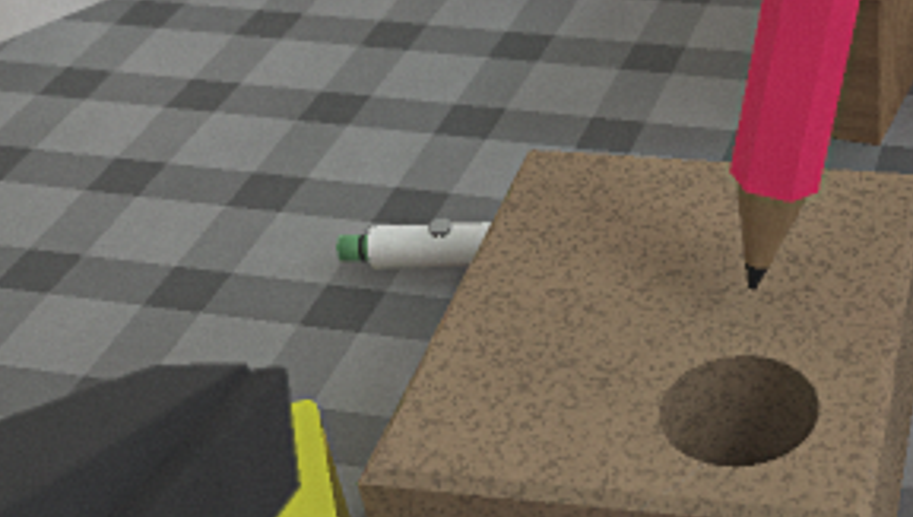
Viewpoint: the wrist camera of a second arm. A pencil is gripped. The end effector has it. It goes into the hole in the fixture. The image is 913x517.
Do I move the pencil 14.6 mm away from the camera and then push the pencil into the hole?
Not yet. That move goes the wrong way. Swing the pencil's top 14 deg left and 11 deg towards the camera, pivoting on its lower end. Move the pencil 14.6 mm towards the camera. Then push it straight in.
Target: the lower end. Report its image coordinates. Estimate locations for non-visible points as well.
(752, 287)
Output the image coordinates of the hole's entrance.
(739, 409)
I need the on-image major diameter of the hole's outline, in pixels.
160 px
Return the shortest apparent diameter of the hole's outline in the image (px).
110 px
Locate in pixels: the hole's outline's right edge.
(819, 403)
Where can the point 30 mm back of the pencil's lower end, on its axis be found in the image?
(800, 49)
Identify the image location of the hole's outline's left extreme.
(659, 415)
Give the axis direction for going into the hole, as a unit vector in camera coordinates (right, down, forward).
[0.03, 0.79, 0.62]
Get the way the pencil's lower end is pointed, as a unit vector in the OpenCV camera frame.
[-0.19, 0.88, 0.43]
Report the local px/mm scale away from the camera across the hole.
6.1
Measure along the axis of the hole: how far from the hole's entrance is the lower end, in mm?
5.6 mm
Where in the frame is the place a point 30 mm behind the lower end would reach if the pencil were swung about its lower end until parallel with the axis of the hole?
(737, 69)
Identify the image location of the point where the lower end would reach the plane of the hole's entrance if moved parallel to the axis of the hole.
(754, 323)
